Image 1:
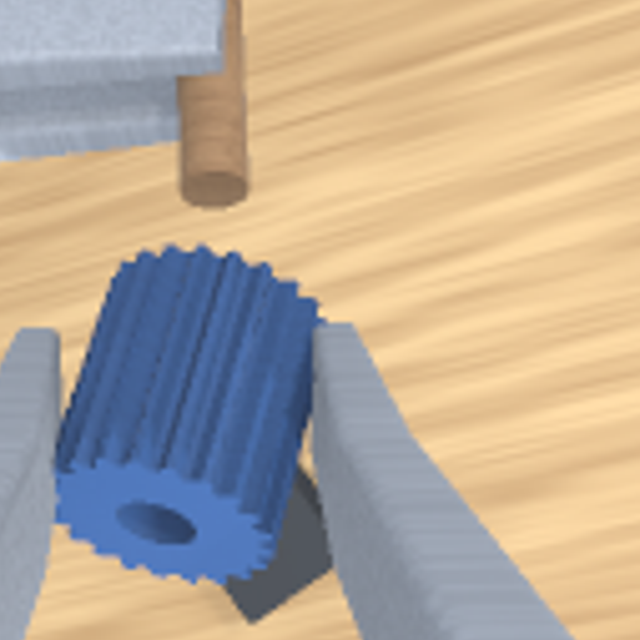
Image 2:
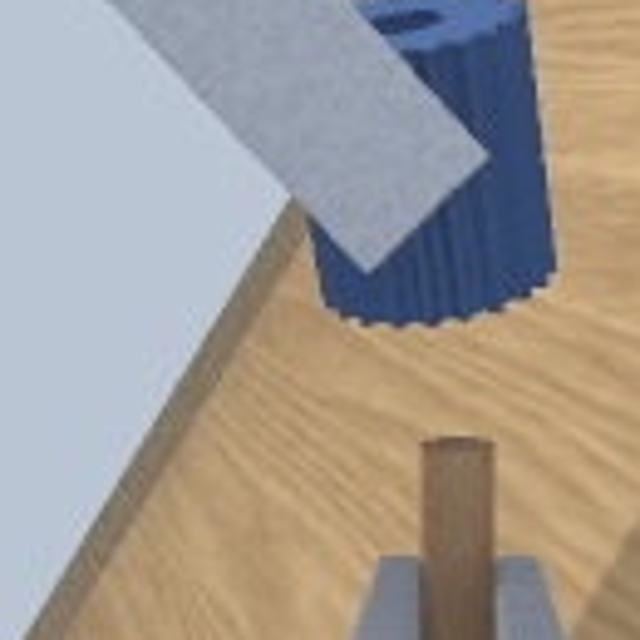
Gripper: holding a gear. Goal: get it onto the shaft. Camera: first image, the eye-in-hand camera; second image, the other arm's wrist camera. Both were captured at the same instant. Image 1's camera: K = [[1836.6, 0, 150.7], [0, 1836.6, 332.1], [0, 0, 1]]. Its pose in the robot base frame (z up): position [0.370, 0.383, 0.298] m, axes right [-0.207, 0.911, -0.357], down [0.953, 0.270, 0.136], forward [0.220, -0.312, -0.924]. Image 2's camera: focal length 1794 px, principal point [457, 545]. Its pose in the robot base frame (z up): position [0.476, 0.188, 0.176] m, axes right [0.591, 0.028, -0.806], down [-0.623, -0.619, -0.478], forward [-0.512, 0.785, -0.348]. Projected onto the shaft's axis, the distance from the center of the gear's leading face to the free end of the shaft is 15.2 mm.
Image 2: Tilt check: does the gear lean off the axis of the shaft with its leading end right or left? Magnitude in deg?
Right, 8 degrees

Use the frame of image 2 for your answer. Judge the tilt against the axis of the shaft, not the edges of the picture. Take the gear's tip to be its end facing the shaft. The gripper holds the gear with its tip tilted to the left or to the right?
The tip is tilted to the right.

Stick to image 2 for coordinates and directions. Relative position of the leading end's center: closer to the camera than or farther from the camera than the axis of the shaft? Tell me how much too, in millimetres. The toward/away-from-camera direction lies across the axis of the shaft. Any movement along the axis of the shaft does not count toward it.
0 mm

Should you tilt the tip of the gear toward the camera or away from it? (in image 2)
toward

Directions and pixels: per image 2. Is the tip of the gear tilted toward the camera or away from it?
away

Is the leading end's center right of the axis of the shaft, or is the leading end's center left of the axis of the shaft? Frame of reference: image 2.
Left

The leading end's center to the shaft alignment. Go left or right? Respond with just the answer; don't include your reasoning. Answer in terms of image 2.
Right
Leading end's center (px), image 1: [219, 314]
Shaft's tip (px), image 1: [214, 190]
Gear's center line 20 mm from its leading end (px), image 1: [165, 491]
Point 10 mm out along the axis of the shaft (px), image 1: [217, 276]
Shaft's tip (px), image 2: [457, 444]
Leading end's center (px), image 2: [439, 280]
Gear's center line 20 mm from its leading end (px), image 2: [406, 63]
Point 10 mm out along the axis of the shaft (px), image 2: [457, 337]
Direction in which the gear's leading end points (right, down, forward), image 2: [0.13, 0.86, 0.49]
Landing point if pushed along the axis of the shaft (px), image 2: [439, 443]
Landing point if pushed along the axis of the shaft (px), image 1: [214, 181]

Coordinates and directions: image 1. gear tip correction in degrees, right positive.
-15
